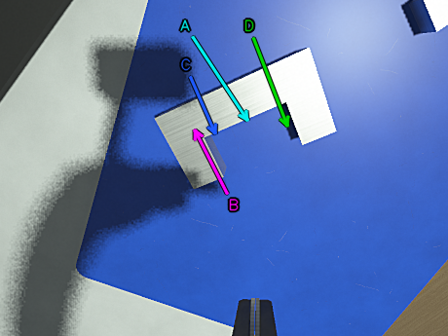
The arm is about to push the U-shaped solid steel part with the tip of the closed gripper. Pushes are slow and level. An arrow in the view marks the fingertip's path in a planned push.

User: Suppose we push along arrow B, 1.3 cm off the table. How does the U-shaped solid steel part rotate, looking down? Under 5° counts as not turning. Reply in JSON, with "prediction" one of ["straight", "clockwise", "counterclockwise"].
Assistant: {"prediction": "clockwise"}
